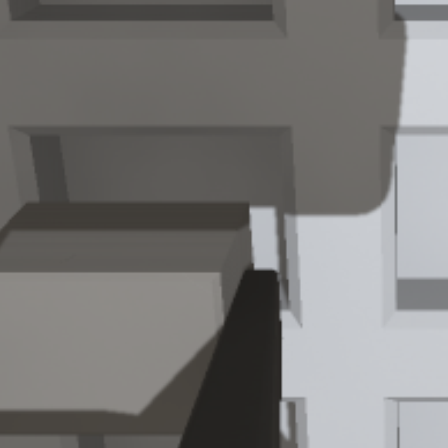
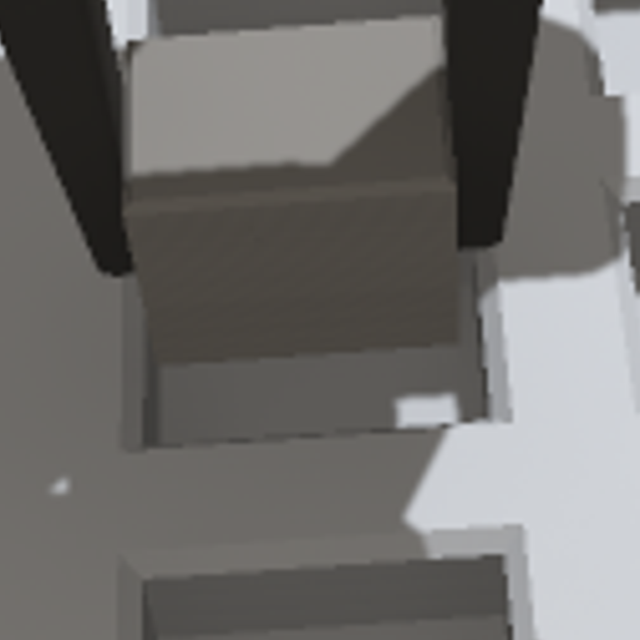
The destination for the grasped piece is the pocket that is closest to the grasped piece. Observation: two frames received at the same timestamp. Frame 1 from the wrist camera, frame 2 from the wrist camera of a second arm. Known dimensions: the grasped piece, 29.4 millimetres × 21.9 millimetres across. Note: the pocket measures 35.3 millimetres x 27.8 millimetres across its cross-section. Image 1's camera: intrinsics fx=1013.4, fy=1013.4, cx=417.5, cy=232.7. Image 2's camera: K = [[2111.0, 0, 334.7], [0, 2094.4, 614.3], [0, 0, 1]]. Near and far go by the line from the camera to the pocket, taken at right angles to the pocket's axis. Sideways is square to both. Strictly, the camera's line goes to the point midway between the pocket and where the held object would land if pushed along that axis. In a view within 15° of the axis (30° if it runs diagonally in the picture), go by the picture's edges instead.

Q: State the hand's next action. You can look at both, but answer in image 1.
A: It's lined up and straight, so slide it straight in.
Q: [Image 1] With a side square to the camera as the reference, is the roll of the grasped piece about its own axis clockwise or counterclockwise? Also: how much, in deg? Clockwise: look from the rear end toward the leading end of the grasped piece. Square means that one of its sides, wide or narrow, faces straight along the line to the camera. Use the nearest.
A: Counterclockwise, 32 degrees
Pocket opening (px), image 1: (161, 231)
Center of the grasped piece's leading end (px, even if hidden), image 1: (148, 274)
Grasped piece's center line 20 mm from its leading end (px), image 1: (107, 346)
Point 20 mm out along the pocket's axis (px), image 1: (124, 294)
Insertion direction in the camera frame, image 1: [0.00, -0.40, 0.92]
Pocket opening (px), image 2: (310, 314)
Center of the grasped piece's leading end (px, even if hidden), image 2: (305, 274)
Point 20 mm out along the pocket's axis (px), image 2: (294, 181)
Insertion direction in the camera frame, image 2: [0.07, 0.52, 0.85]
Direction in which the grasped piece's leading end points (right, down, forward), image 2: [0.07, 0.52, 0.85]
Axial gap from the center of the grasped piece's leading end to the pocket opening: 9 mm
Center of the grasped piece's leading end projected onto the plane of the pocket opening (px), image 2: (312, 332)
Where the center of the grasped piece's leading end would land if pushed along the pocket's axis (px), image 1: (163, 247)
